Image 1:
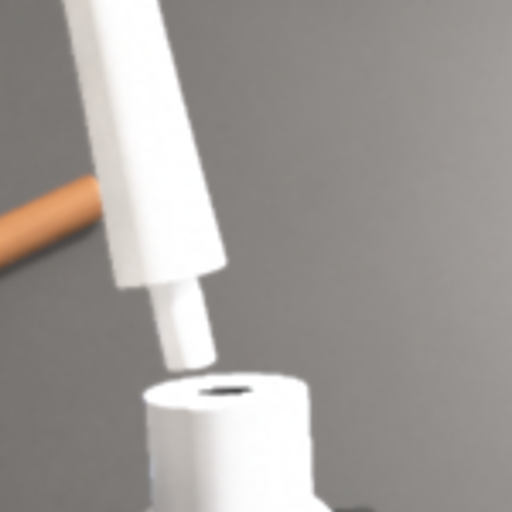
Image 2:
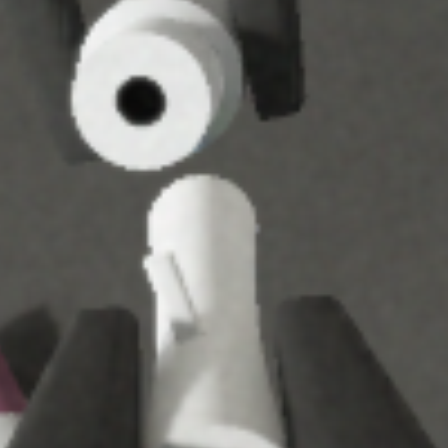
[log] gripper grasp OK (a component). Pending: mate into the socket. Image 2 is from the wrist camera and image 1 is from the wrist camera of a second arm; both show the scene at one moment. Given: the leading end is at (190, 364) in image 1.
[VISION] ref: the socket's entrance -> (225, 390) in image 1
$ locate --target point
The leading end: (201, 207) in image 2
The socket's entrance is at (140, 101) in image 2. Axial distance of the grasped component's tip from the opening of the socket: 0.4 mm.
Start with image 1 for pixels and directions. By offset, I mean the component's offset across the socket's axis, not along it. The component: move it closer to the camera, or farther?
Closer
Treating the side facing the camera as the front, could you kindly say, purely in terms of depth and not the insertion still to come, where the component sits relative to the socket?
Behind it
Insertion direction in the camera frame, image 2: [0.14, -0.25, 0.96]
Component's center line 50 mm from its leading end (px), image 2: (211, 399)
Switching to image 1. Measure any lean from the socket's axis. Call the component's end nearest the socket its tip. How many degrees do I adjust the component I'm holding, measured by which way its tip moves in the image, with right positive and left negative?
-9°
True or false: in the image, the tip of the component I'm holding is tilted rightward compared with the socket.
True
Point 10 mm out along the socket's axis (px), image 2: (118, 128)
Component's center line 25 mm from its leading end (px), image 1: (120, 50)
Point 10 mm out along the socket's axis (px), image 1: (217, 252)
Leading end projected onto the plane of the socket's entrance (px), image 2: (202, 206)
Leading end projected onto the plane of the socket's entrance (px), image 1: (191, 369)
